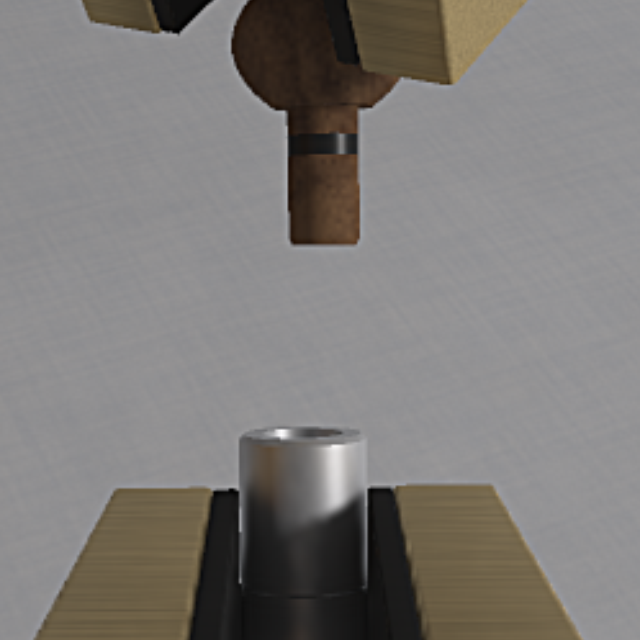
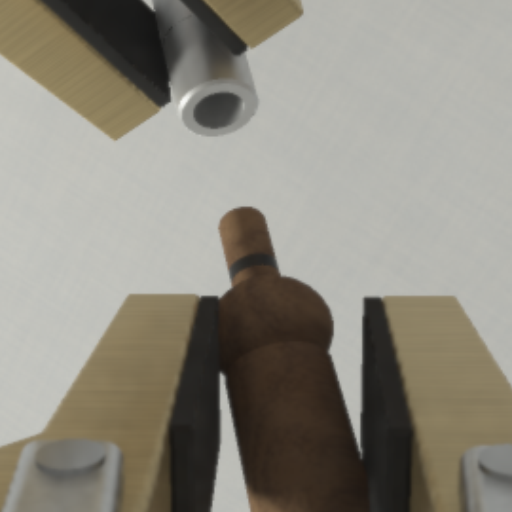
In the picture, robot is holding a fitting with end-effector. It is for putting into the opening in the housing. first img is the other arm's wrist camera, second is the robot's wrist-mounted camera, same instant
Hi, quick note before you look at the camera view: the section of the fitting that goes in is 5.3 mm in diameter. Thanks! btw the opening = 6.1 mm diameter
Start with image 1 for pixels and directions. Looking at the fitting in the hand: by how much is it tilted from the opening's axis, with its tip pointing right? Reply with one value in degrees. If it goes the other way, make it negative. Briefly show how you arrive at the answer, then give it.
Tip at (324, 245)
10 mm back along its center line: (322, 111)
If it were straight, that would be at (322, 111)
The difference has a component of 0.0 px right
At about 13.37 px/mm, that's 0.0 / 13.37 = 0.0 mm
Its back end leans asin(0.0 / 10) = 0° that way
Answer: 0

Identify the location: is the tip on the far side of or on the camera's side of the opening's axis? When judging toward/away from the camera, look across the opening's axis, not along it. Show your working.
Image 1: tip at (324, 245), opening at (302, 433)
Image 2: tip at (241, 220), opening at (218, 110)
Let g be the gap along the axis, d the offset away from image 1's camera, and s the offset to the right in image 1
s ≈ 1.9 mm
In image 1 it looks 14.1 mm out along the axis: 0.99 g + 0.12 d = 14.1
In image 2 it looks 12.3 mm out along the axis: 0.74 g + 0.6 d + 0.3 s = 12.3
Solving: g = 14.0 mm, d = 2.3 mm
Answer: far side

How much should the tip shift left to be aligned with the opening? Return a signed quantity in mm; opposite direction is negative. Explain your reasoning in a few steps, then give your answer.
Tip at (324, 245), opening at (302, 433)
Gap along the axis ≈ 14.0 mm
Pushed straight in, it lands at (326, 428)
Its miss has a component of 24.7 px right
Scale that way ≈ 13.24 px/mm
Offset = 24.7 / 13.24 = 1.9 mm
Answer: 1.9
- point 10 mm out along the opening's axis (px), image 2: (235, 175)
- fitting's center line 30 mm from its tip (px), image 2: (301, 463)
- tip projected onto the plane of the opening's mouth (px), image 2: (218, 128)

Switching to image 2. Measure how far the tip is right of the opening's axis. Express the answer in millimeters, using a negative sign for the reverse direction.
-0.6
